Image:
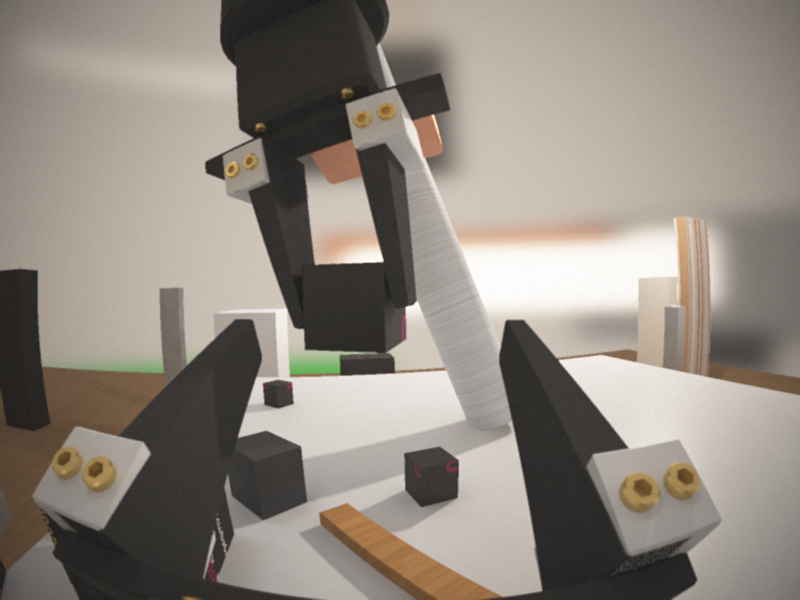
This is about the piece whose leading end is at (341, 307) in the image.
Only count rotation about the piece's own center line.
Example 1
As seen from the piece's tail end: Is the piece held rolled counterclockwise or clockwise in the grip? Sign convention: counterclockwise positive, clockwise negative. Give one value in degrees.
11

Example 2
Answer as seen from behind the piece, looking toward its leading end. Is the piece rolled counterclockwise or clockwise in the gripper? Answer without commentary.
Counterclockwise
